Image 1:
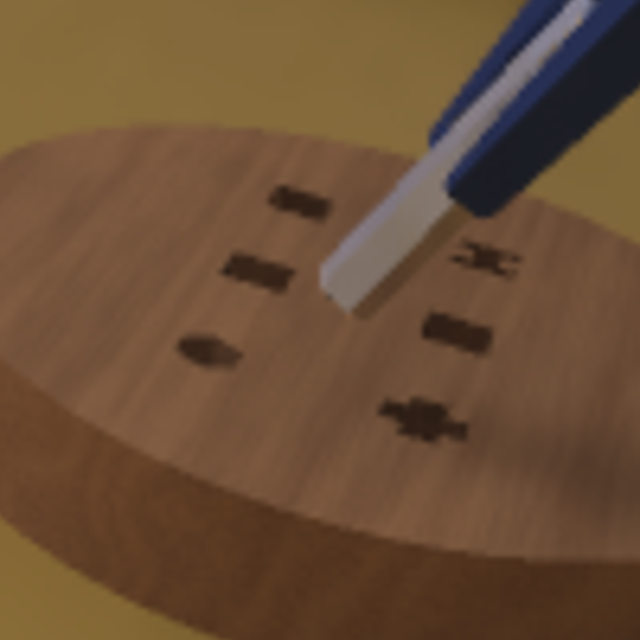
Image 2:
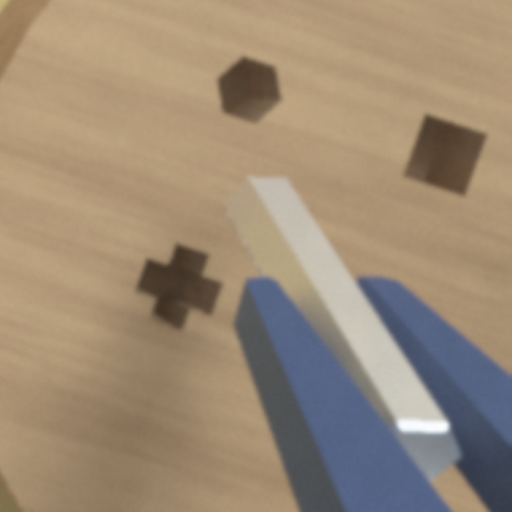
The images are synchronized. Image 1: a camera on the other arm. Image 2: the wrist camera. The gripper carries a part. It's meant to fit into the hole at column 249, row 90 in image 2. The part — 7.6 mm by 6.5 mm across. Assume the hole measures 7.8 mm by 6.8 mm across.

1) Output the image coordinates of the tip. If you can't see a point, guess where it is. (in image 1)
[342, 296]

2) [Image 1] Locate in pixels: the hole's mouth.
[208, 351]

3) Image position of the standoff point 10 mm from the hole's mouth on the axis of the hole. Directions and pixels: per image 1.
[232, 266]

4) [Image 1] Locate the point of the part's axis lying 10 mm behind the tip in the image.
[410, 226]

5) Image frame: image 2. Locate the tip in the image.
[259, 201]

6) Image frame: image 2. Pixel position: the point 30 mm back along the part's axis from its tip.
[379, 400]

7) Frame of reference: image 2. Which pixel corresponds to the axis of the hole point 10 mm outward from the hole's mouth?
[295, 96]

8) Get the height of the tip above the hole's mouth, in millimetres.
10.3 mm

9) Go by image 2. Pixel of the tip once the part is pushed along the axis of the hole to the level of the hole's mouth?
[213, 187]

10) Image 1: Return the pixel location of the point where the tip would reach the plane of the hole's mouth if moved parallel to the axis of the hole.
[314, 385]

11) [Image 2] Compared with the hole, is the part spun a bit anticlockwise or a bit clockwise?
anticlockwise

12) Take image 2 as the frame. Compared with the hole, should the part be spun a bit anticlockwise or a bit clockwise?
clockwise

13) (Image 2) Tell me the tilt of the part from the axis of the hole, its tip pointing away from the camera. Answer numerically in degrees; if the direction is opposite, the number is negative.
1

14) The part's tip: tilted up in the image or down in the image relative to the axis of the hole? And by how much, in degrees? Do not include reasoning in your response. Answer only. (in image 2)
Up, 25°

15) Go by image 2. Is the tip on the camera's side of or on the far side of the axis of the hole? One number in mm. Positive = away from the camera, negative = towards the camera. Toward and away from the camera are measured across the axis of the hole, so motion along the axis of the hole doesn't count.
-1.3

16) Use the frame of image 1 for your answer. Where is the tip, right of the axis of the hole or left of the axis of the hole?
Right

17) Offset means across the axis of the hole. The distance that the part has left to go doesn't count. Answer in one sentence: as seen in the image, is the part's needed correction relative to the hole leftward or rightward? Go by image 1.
Its needed correction is leftward.
